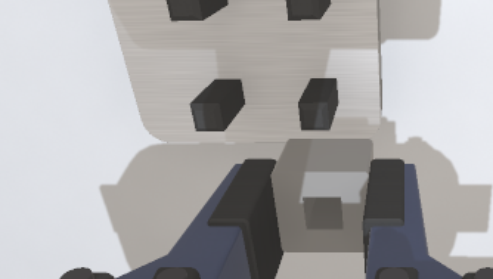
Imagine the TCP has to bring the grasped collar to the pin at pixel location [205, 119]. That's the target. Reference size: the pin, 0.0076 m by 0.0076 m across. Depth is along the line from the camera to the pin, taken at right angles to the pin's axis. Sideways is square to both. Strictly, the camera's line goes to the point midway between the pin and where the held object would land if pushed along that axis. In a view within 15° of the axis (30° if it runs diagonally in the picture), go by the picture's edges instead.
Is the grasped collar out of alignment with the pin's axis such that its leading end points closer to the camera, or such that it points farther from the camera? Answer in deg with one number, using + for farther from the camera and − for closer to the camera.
0.0
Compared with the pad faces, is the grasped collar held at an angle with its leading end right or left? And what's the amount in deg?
0.0 degrees
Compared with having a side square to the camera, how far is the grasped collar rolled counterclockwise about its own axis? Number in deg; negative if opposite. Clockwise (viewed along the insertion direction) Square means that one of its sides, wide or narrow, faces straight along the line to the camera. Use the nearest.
17.0
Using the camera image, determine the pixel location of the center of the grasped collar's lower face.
[332, 177]
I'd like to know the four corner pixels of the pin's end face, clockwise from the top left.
[194, 110], [213, 110], [216, 128], [198, 128]
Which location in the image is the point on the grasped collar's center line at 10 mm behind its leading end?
[328, 195]
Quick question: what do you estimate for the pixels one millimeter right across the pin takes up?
4.2
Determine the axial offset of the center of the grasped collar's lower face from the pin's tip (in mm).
6.4
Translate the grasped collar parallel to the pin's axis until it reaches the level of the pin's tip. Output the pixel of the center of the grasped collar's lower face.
[335, 166]
